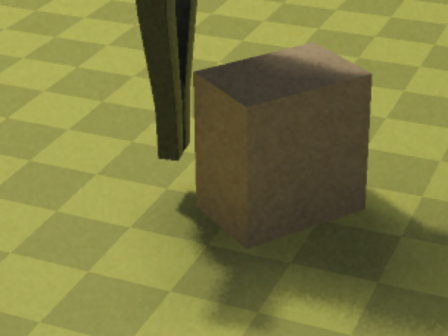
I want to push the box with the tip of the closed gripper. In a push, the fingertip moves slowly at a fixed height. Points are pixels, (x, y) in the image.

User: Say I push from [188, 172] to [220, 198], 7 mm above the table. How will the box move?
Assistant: It slides, and turns counterclockwise by about 25° (seen from above).
